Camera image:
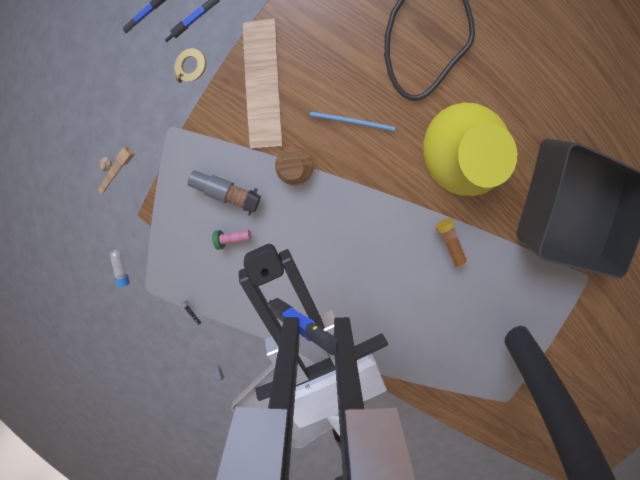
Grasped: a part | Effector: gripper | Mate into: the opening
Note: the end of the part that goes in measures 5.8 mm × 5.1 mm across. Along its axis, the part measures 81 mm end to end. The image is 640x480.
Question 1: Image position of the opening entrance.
[265, 272]
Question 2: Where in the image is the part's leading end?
[271, 303]
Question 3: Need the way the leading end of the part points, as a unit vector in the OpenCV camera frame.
[-0.47, -0.08, 0.88]
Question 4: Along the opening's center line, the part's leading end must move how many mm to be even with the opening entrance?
12.6 mm
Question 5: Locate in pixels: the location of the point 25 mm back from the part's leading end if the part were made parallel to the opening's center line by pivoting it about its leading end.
[273, 319]
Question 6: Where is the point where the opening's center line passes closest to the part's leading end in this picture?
[265, 278]
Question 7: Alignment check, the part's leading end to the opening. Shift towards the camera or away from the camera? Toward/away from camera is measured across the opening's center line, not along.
towards
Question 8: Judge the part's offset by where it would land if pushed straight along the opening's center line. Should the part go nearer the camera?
Yes
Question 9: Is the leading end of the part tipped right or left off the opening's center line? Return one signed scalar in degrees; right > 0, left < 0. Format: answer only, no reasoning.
-19
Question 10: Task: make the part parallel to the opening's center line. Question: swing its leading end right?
yes
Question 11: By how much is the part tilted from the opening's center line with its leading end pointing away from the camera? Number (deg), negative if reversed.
7
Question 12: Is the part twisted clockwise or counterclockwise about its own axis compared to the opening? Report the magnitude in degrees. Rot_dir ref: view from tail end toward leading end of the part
Unclear from this view: probably between 25° clockwise and 4° counterclockwise. A closer look or another angle would help.
